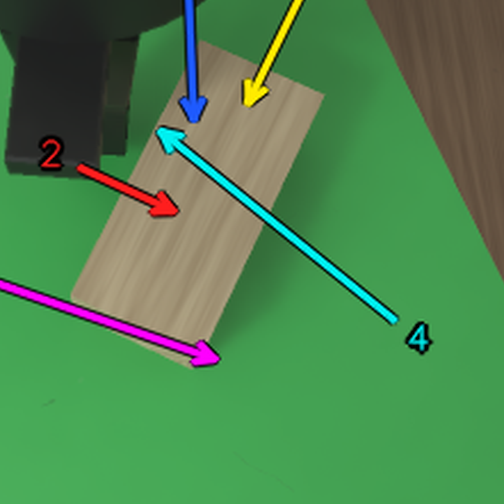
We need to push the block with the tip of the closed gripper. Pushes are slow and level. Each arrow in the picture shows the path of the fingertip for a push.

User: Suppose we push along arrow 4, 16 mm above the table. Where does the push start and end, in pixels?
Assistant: From [393, 319] to [161, 131]

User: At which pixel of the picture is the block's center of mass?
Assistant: [195, 208]

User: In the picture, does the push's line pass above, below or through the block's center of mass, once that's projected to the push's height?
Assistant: Above it

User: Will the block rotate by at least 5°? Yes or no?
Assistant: Yes
